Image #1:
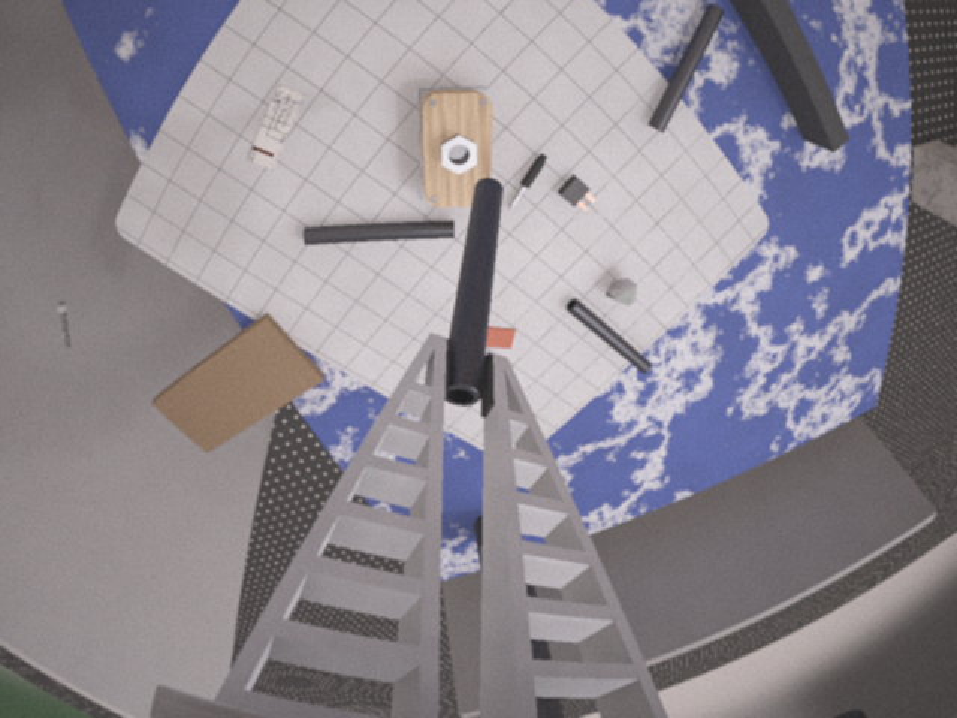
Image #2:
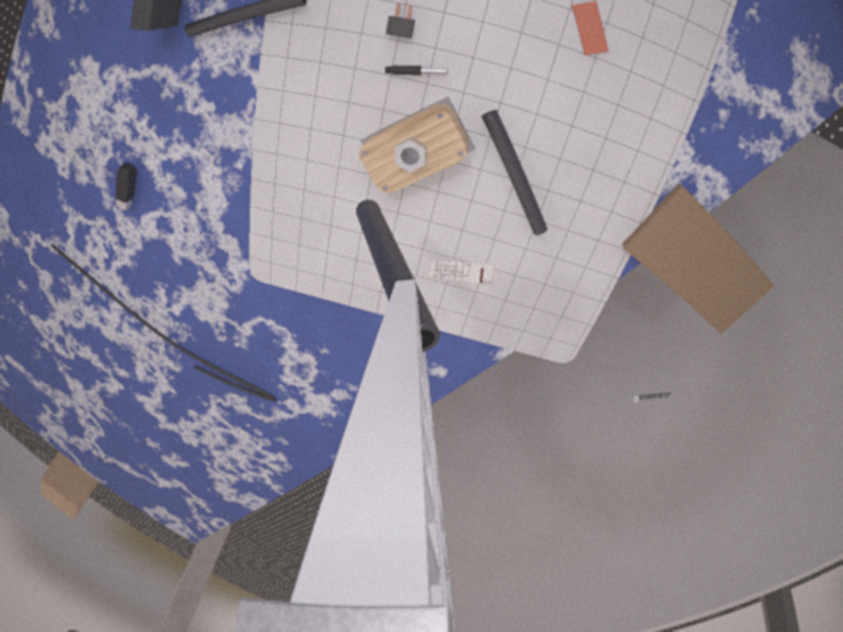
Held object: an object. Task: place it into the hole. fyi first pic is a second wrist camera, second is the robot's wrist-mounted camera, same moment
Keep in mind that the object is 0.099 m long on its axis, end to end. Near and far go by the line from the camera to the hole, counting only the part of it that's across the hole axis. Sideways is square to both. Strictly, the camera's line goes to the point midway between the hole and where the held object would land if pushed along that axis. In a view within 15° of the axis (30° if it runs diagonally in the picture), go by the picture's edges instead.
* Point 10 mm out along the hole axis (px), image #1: (461,158)
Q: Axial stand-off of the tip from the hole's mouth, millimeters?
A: Unclear from this far: roughly 72 to 104 mm. A closer look would help.
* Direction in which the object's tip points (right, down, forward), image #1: [0.10, -0.82, 0.56]
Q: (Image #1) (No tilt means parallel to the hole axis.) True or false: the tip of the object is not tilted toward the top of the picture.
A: False
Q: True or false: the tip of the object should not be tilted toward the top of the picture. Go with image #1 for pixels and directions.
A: True
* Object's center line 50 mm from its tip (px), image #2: (389,261)
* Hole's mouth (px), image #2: (409,156)
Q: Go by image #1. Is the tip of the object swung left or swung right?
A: It's swung right.
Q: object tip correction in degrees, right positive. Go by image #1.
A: -13.3
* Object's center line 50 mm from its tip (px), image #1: (476,275)
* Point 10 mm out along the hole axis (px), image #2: (407,160)
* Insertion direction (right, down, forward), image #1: [-0.14, -0.57, 0.81]
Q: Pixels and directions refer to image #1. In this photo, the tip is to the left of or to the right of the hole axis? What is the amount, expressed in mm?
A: Right, 2.3 mm
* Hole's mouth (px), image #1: (459,154)
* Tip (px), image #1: (488,189)
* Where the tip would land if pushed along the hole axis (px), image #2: (401,156)
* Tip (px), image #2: (367,210)
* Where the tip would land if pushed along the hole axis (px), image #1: (462,146)
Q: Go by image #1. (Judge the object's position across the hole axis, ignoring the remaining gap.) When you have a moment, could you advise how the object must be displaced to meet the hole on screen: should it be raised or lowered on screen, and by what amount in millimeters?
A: Lowered, 5.0 mm
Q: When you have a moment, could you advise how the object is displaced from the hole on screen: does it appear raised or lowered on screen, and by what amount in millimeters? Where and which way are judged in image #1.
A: Raised, 5.0 mm
